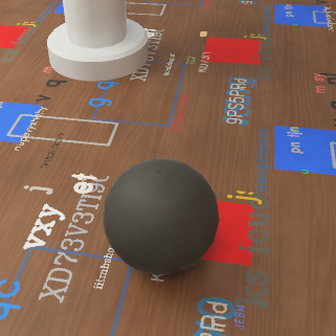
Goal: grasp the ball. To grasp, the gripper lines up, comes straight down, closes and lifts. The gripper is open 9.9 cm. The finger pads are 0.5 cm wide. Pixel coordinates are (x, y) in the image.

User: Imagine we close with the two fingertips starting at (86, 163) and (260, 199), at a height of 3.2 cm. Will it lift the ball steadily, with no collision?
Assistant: No
